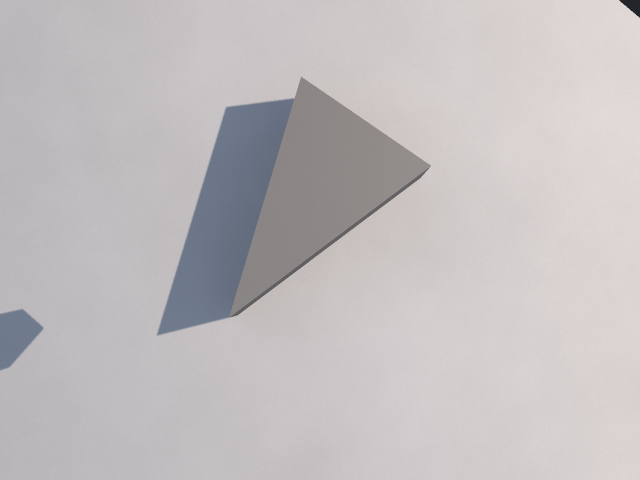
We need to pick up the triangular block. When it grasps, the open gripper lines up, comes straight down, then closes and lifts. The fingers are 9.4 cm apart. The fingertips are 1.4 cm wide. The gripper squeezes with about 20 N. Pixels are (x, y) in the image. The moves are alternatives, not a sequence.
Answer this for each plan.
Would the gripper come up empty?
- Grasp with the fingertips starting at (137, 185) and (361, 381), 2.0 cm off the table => No.
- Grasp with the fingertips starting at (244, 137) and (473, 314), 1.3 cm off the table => No.
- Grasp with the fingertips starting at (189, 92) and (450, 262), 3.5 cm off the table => Yes.
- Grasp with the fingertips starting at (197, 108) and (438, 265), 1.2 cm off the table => No.
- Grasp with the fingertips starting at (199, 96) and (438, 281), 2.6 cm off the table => No.
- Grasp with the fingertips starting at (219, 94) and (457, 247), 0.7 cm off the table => No.
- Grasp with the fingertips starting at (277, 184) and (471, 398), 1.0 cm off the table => Yes.
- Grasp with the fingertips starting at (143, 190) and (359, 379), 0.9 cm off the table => No.
